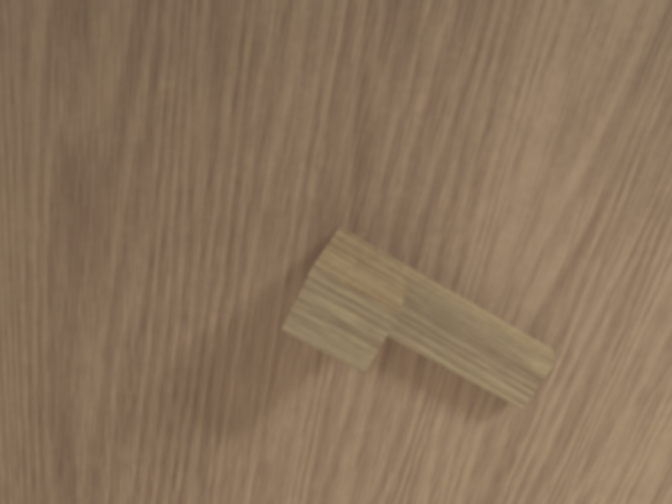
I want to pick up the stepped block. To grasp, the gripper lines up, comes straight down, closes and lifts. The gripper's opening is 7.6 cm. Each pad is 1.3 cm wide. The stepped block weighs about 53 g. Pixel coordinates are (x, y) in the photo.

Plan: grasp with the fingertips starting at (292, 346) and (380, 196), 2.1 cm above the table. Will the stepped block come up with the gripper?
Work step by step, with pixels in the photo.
Way in: clear.
The fingers overlap it by 3.8 cm from their tips.
Width at the pads: 2.8 cm
Once gripped, the pads press on it head-on.
Weight: about 53 g
Center of mass: (395, 312), 2.9 cm horizontally from the middle of where it's gripped
The pads can hold that.
Answer: Yes
